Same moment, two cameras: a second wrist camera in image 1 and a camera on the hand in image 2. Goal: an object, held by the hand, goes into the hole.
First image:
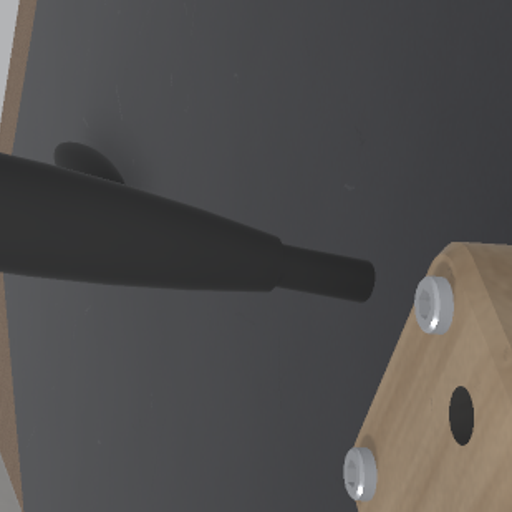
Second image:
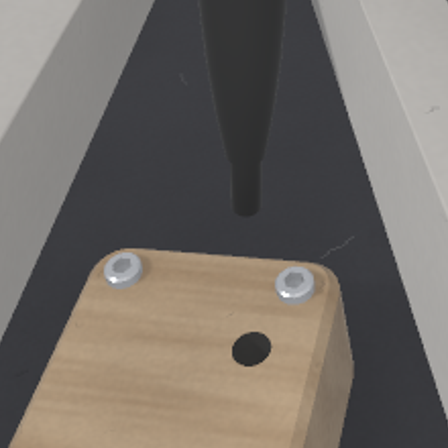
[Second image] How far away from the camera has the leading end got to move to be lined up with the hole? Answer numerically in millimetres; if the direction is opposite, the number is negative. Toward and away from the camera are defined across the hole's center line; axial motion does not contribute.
-22.8
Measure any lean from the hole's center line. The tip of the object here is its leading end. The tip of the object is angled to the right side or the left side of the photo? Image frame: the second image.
It is angled to the left side.
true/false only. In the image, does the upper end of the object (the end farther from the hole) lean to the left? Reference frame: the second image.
false
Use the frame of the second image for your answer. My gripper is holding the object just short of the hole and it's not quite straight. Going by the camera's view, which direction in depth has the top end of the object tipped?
Toward the camera
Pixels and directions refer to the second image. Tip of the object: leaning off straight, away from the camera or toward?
Away
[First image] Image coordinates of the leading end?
(365, 281)
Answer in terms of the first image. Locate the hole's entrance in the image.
(461, 415)
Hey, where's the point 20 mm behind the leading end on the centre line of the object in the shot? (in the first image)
(172, 245)
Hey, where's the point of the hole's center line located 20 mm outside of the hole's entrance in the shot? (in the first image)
(228, 400)
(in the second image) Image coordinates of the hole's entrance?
(251, 348)
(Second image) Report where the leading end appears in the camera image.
(246, 205)
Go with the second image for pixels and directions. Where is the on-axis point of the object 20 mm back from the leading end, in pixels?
(244, 93)
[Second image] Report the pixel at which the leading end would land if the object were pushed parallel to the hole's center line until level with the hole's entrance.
(247, 210)
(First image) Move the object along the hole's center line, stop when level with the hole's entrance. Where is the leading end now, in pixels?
(374, 282)
